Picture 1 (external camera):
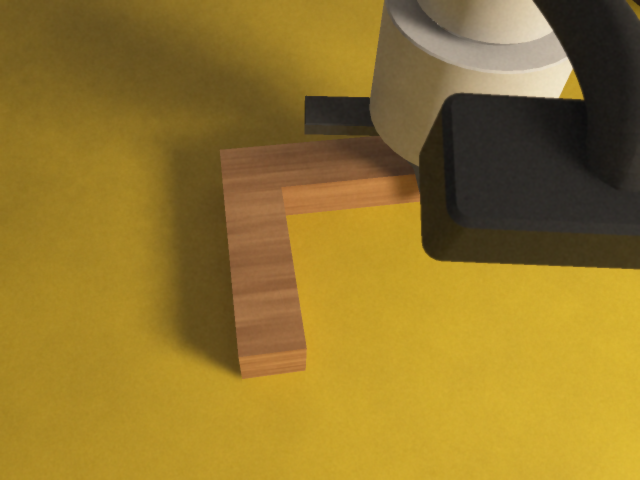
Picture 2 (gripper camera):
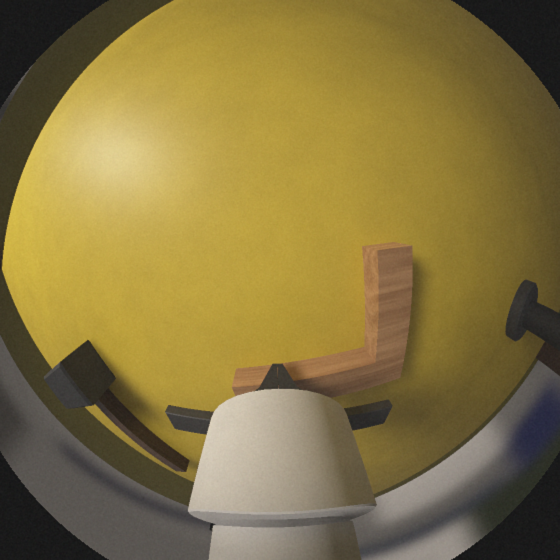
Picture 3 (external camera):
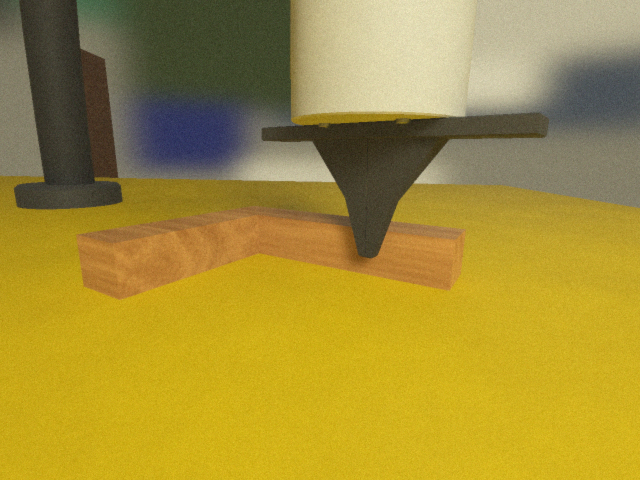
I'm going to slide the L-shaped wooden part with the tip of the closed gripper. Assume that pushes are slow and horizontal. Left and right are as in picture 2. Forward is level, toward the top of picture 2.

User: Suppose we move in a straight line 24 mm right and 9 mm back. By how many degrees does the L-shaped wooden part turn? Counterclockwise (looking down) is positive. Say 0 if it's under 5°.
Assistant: 9

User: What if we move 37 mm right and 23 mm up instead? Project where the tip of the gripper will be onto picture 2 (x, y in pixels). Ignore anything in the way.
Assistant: (338, 385)
